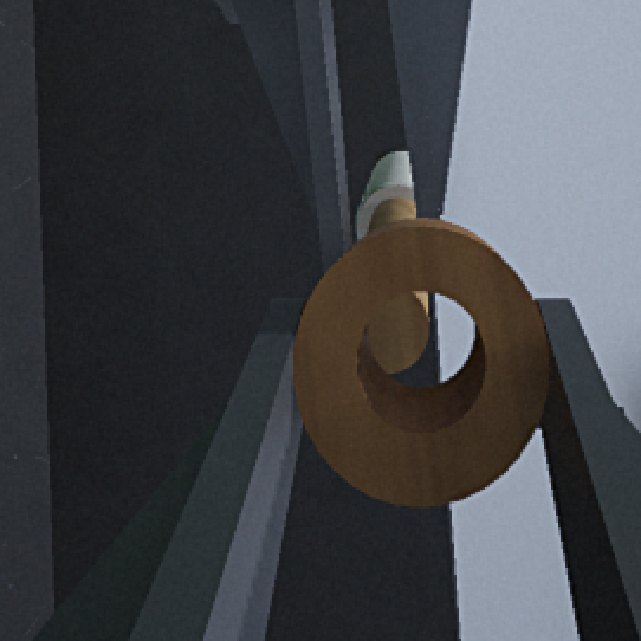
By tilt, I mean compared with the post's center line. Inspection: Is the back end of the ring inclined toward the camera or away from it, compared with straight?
The back end is inclined 8° toward the camera.
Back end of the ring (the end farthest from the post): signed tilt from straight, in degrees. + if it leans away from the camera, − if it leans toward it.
-8°
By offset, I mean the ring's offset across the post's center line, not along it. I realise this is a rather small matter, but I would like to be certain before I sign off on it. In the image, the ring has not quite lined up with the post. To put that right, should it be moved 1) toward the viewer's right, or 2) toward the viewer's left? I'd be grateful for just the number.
2
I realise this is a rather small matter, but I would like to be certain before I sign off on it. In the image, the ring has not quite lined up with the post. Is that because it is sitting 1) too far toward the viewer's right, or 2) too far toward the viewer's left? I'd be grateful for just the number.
1
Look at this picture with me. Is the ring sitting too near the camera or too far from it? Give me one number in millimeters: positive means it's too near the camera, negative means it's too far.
+3 mm
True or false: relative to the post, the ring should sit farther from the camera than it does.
True
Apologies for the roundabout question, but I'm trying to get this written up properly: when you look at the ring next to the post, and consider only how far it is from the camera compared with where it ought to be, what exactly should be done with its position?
Move it farther from the camera
